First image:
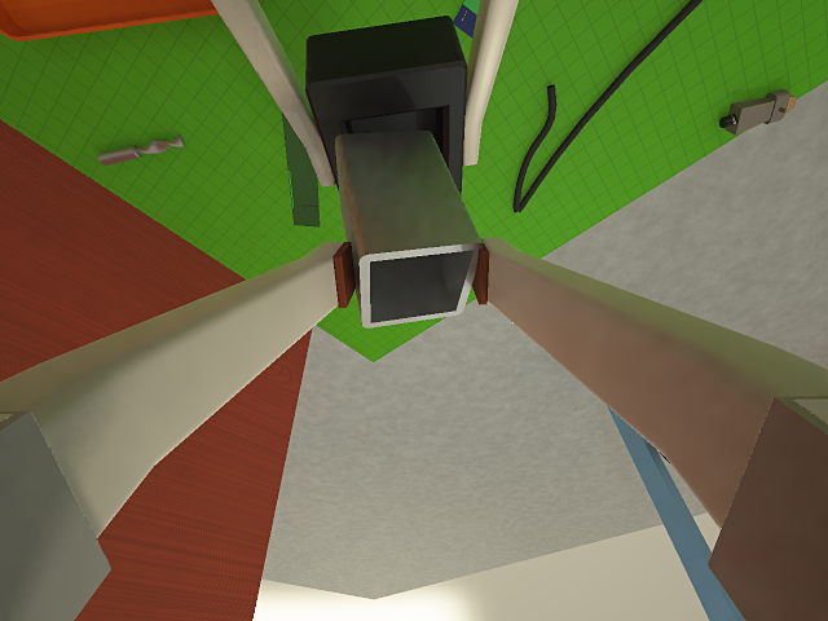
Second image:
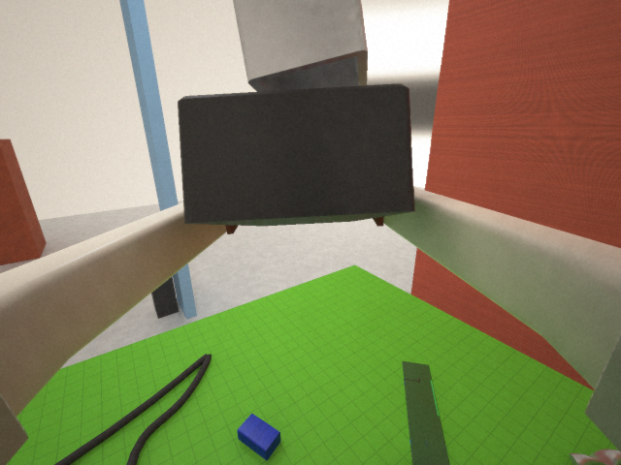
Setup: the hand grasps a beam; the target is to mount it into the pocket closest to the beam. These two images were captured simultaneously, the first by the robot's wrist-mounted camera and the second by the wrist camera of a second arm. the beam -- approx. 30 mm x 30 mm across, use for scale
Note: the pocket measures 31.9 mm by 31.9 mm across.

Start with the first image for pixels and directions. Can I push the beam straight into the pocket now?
Not yet. Swing the beam's back end 6° left and 6° farther from the camera, pivoting on its tip. Twist it 10° counterclockwise, as seen from its back end. Shift the beam 6.0 mm right and 4.5 mm farther from the camera. Then slide it straight in.

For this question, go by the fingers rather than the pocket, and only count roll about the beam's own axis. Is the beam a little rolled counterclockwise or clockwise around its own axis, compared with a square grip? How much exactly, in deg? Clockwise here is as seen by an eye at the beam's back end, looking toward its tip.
7° clockwise

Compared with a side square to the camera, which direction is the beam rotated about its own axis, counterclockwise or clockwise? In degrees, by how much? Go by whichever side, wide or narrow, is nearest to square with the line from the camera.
16° clockwise
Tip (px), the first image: [384, 175]
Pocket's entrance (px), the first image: [399, 158]
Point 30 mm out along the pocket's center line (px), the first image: [409, 224]
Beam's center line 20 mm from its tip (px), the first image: [396, 216]
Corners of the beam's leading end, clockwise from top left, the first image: [334, 134], [433, 130], [423, 208], [341, 215]
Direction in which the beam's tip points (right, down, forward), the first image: [-0.23, -0.80, 0.55]
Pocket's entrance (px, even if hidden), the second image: [296, 135]
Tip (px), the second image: [314, 87]
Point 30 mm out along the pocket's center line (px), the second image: [291, 35]
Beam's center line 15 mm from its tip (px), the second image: [305, 31]
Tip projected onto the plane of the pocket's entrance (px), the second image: [316, 129]
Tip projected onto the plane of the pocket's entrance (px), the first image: [381, 150]

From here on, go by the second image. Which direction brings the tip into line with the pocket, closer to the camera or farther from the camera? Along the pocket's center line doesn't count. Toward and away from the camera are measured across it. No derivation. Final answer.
Farther

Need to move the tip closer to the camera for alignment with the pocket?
No
